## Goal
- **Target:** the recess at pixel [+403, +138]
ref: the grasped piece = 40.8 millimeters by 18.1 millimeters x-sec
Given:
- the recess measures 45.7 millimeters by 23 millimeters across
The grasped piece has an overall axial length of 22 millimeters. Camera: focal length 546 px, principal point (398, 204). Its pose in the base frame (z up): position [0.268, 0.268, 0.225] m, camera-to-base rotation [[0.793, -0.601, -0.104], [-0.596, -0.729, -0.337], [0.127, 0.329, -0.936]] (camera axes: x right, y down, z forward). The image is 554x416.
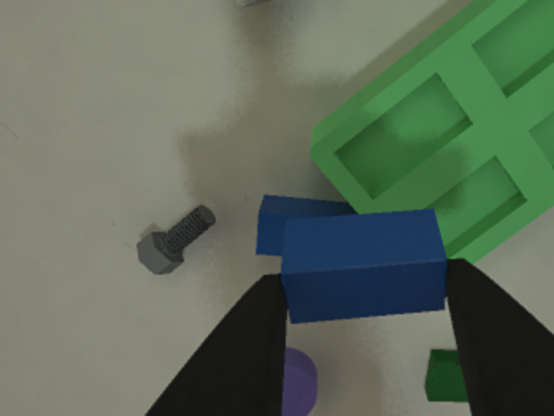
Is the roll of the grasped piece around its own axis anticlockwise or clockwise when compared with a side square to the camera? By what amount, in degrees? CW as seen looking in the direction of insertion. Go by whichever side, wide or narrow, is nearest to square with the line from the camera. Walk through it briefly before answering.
Across its leading end, its midline runs from (290, 244) to (433, 233)
Square to the camera, that would run from (290, 244) to (433, 233)
So it's rolled about 0°
Answer: 0°

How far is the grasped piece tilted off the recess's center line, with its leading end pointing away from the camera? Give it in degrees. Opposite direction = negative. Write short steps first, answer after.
Leading end at (362, 238)
20 mm back along its center line: (366, 287)
If it were straight, that would be at (367, 269)
The difference has a component of 17.8 px further from the camera
At about 3.54 px/mm, that's 17.8 / 3.54 = 5.0 mm
Its tail end leans asin(5.0 / 20) = 14° that way, so its leading end points nearer to the camera
Answer: -14

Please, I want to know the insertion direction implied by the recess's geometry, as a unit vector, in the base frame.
[0.00, 0.00, -1.00]

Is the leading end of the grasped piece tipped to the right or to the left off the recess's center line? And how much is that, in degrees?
6° right

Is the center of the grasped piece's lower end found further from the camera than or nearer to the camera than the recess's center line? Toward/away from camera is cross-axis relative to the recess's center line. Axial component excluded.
further

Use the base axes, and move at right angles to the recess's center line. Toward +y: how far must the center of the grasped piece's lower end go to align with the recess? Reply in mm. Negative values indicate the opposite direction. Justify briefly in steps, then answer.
Move to the right ≈ 23.1 mm, along [0.95, -0.32, 0.00]
Move further from the camera ≈ -12.1 mm, along [-0.32, -0.95, 0.00]
y: 23.1 × -0.32 + -12.1 × -0.95 = 4.1 mm
Answer: 4.1

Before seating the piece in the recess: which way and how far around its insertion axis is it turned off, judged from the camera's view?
clockwise 34°

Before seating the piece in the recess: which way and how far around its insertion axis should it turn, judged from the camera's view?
counterclockwise 34°

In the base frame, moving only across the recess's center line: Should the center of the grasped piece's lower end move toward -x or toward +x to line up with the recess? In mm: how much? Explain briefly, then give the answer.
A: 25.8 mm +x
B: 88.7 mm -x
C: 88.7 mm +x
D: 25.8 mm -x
Move to the right ≈ 23.1 mm, along [0.95, -0.32, 0.00]
Move further from the camera ≈ -12.1 mm, along [-0.32, -0.95, 0.00]
x: 23.1 × 0.95 + -12.1 × -0.32 = 25.8 mm
Answer: A

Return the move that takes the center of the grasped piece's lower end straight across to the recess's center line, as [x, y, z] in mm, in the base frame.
[25.8, 4.2, 0.0]

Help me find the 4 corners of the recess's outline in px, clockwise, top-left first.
(333, 152), (436, 71), (473, 123), (373, 200)

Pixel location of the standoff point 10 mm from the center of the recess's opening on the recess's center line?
(407, 144)

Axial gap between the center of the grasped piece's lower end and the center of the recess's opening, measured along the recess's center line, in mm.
Unclear when looking along the axis: roughly 28 to 49 mm. A side view would help.

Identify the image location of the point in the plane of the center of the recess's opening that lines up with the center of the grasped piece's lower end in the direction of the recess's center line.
(354, 190)
